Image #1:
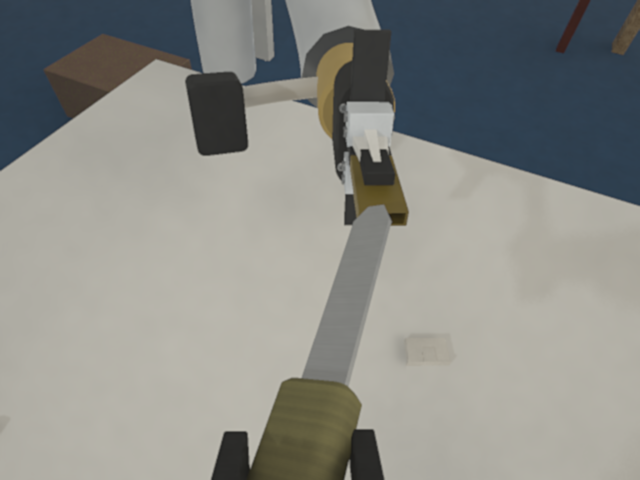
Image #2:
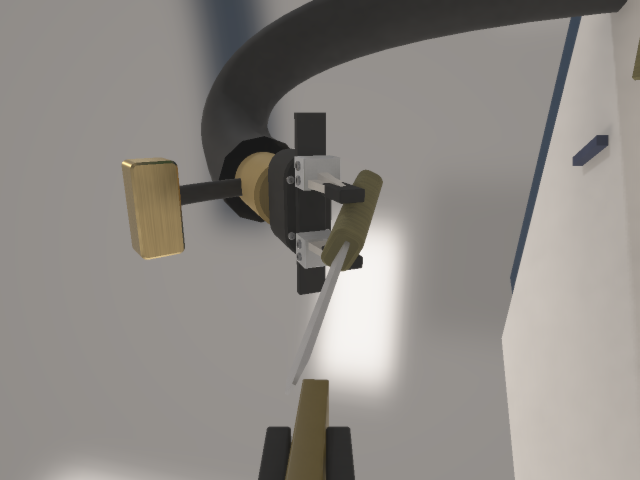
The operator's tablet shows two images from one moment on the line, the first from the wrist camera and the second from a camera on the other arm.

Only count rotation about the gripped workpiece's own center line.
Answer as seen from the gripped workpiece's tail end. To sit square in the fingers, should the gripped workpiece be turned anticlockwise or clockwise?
clockwise
